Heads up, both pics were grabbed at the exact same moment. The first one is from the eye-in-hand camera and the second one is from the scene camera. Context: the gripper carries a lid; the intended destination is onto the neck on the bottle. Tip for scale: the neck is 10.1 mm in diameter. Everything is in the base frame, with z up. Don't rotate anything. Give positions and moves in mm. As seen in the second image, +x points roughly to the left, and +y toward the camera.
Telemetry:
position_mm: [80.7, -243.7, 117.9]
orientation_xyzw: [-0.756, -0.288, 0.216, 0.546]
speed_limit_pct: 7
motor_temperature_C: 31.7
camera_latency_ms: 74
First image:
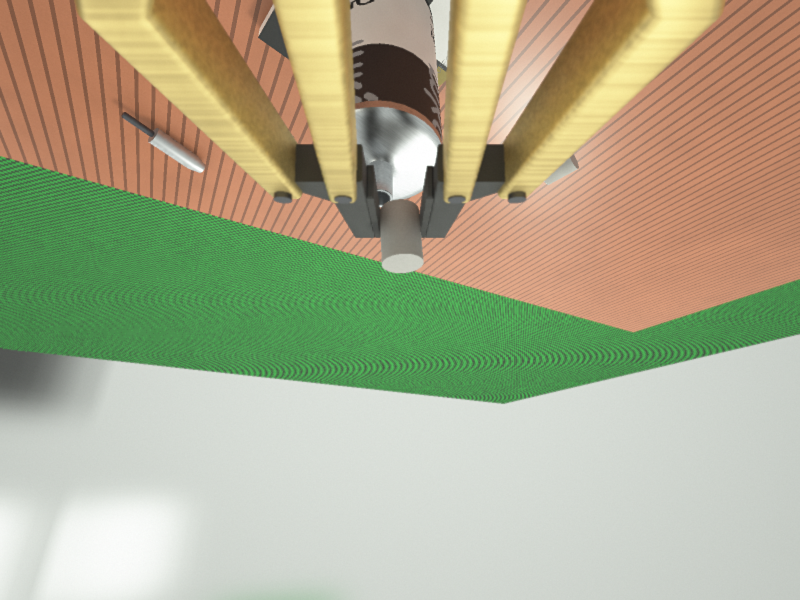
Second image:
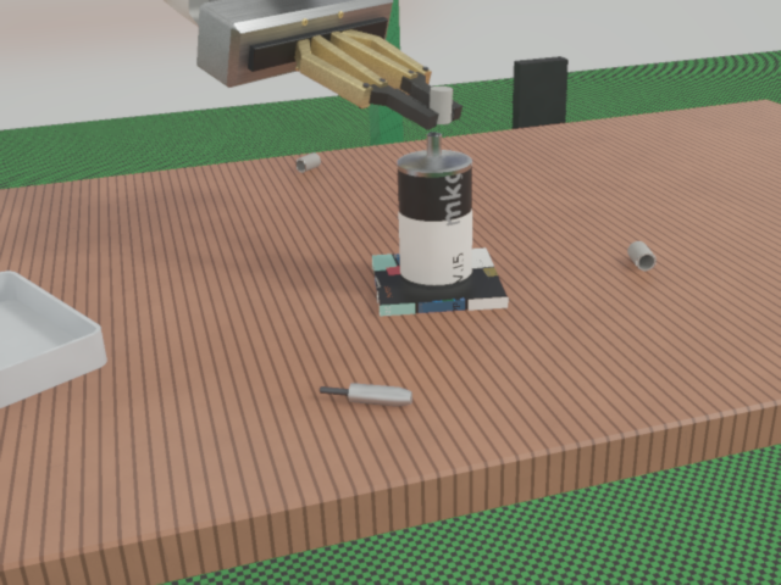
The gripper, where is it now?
[80.7, -243.7, 117.9]
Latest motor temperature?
31.7 C
